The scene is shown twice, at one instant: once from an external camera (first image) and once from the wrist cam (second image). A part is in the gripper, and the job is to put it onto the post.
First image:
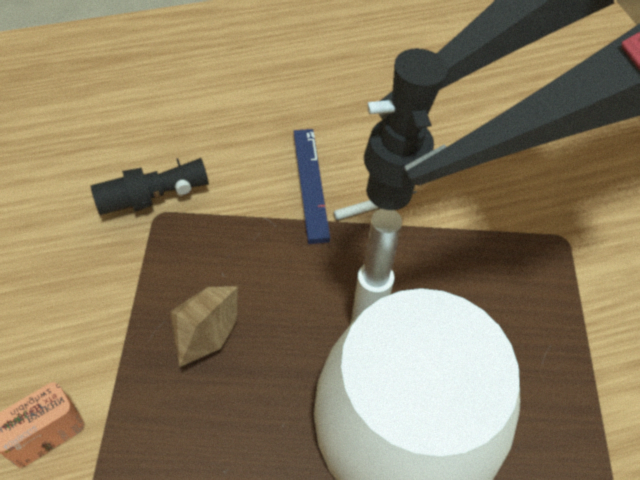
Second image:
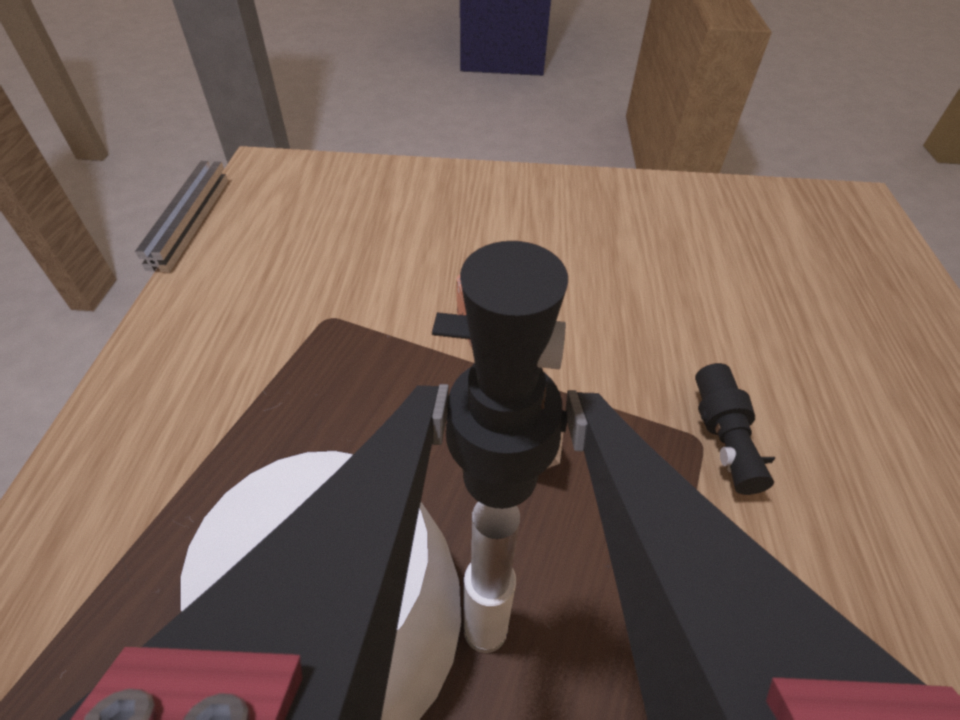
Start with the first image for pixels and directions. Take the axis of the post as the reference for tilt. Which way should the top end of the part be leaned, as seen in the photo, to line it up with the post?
Left
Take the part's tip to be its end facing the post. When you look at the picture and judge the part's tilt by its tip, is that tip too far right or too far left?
The tip is too far left.
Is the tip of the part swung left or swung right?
It's swung left.
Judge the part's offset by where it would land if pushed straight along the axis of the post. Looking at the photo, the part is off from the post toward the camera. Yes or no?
Yes
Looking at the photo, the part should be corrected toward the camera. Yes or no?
No
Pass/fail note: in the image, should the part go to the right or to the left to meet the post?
To the right
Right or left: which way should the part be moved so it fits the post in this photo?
right
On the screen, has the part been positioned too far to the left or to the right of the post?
It has been positioned too far to the left.
